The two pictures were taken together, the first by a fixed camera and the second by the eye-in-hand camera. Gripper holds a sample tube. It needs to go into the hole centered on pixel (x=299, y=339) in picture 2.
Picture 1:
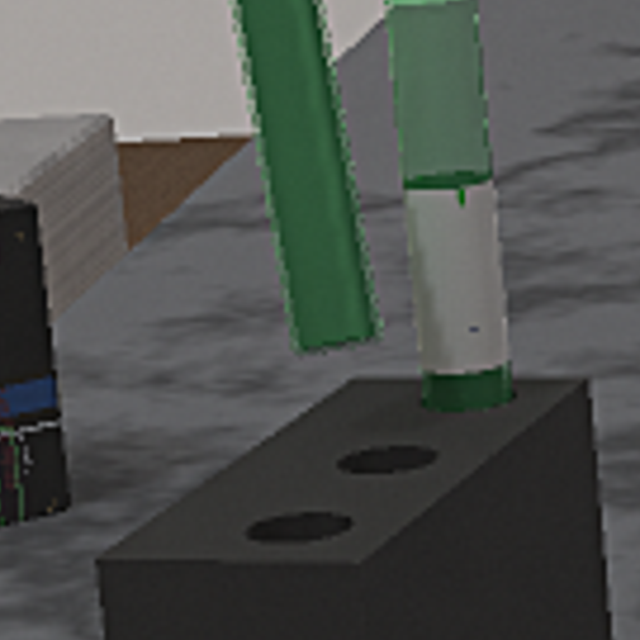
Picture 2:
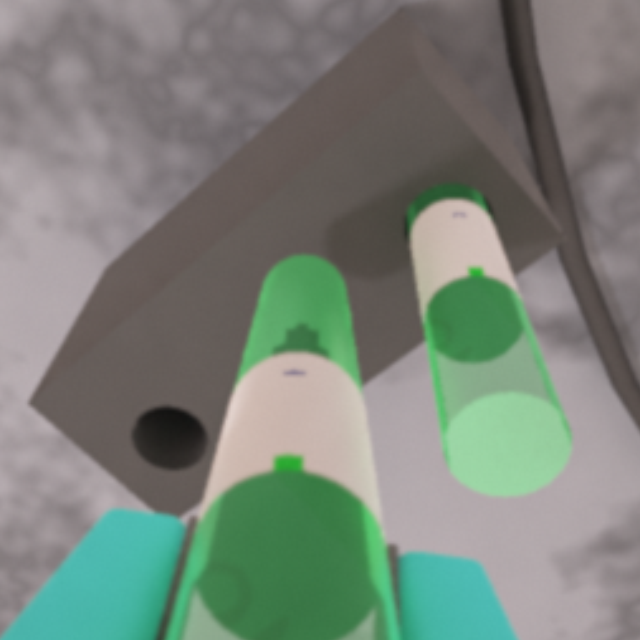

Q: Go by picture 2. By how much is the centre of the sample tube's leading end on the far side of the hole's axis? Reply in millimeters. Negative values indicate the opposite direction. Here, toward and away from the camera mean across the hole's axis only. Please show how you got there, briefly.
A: Picture 2: tip at (304, 294), hole at (299, 339)
Picture 1: tip at (338, 349), hole at (388, 460)
Let g be the gap along the axis, d the offset away from picture 2's camera, and s the offset to the right in picture 2
s ≈ 0.0 mm
In picture 2 it looks -6.8 mm out along the axis: 0.5 g + 0.87 d = -6.8
In picture 1 it looks 15.9 mm out along the axis: 0.97 g - 0.24 d + 0.09 s = 15.9
Solving: g = 12.7 mm, d = -15.1 mm
=> -15.1
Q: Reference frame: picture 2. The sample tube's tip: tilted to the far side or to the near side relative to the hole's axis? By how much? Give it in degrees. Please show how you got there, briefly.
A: Tip at (304, 294)
50 mm back along its center line: (297, 406)
If it were straight, that would be at (282, 516)
The difference has a component of 101.1 px to the near side
At about 8.12 px/mm, that's 101.1 / 8.12 = 12.5 mm
Its back end leans asin(12.5 / 50) = 14° that way, so its tip points to the far side
=> Far side, 14°
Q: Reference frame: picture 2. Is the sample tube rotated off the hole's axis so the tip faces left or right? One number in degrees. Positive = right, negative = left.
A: -1
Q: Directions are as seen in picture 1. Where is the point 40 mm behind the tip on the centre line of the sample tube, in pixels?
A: (288, 67)
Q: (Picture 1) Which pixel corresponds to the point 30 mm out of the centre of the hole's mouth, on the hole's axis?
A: (366, 246)
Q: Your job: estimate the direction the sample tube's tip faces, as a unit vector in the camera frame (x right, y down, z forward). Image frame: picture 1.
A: [0.18, 0.98, -0.05]
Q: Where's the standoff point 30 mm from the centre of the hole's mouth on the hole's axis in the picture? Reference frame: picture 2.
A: (289, 444)
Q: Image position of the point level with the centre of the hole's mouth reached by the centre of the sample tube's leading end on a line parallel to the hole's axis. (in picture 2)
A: (307, 260)
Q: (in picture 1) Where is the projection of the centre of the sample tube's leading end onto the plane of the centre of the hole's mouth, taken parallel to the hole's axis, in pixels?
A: (347, 438)
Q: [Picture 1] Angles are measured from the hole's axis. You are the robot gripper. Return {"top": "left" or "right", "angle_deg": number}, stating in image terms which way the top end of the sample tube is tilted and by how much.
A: {"top": "left", "angle_deg": 4}
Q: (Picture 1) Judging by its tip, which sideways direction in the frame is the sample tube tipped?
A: Right
